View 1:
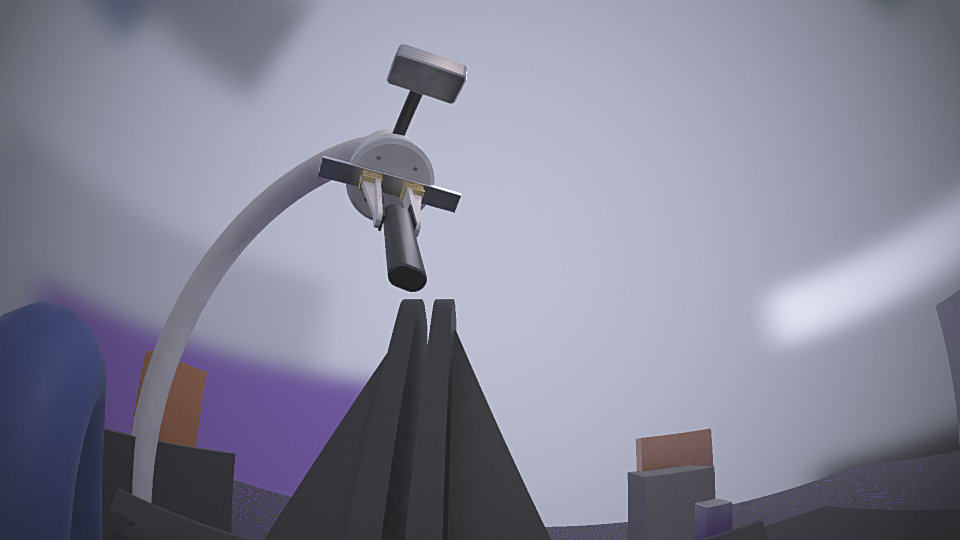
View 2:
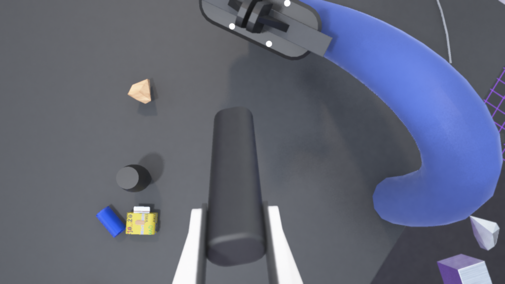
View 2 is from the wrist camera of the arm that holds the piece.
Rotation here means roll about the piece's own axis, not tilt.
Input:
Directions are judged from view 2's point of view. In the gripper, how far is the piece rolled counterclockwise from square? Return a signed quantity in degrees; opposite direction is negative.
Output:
11
